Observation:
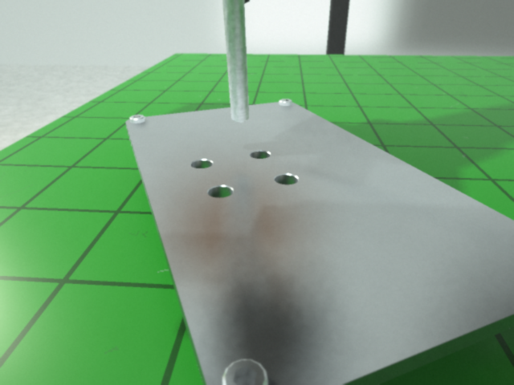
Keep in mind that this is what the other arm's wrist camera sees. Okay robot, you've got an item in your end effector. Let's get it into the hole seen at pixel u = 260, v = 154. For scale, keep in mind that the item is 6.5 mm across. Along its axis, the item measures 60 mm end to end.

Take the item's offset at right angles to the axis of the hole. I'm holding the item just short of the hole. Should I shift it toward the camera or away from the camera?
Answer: I should shift it toward the camera.

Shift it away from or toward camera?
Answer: Toward

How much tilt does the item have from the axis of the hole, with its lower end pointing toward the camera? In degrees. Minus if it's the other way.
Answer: -13.9

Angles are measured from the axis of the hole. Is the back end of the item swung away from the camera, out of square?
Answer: No

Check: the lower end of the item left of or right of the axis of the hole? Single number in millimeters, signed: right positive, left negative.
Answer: -7

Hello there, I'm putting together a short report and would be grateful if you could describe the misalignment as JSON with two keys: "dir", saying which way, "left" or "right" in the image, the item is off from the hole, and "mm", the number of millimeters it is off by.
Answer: {"dir": "left", "mm": 7}

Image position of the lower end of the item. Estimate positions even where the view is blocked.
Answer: [240, 119]

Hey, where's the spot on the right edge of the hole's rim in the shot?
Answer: [270, 154]

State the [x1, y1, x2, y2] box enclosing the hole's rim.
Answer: [249, 150, 270, 158]

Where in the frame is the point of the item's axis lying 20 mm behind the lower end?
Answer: [237, 66]

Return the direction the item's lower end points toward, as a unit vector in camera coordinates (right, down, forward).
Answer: [0.02, 0.74, 0.67]

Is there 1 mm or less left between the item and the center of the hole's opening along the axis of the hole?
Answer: No

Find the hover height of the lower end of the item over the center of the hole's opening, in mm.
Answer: 12 mm

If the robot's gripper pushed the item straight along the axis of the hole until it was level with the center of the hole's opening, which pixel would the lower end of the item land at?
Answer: [241, 150]

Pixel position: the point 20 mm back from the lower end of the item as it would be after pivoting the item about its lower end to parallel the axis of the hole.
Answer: [239, 62]
